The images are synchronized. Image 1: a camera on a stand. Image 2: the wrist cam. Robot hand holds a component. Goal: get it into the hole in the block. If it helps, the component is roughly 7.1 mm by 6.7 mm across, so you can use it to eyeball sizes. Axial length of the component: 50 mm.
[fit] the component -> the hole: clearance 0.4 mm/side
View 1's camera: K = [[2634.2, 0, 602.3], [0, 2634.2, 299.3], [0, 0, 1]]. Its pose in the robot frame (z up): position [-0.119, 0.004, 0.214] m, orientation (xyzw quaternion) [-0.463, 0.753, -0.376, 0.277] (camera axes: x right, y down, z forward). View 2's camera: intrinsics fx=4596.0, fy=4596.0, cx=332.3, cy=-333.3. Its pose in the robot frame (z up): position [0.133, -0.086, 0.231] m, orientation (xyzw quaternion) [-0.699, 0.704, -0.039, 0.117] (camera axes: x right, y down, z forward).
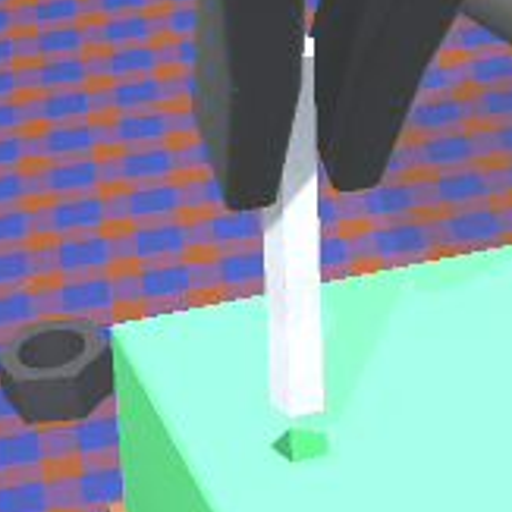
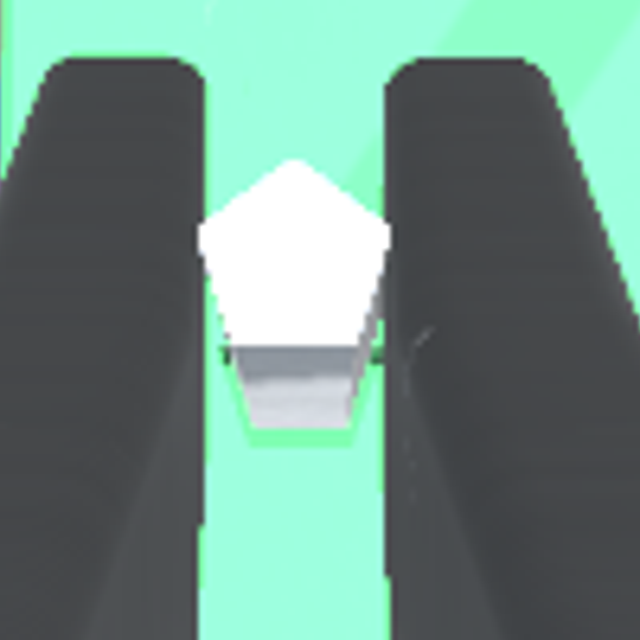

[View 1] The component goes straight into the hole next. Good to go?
Yes. It's lined up and straight, so slide it straight in.
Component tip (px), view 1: [299, 401]
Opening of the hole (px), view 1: [301, 444]
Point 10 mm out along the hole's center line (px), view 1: [299, 380]
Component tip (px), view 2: [300, 362]
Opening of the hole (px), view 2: [300, 377]
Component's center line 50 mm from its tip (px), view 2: [294, 261]
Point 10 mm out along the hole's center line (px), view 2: [300, 362]
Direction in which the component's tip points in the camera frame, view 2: [0.00, 0.22, 0.98]
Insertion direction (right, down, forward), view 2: [-0.01, 0.22, 0.98]
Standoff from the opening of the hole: 6.6 mm
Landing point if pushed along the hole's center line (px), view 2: [300, 372]
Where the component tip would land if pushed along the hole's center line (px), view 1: [300, 443]
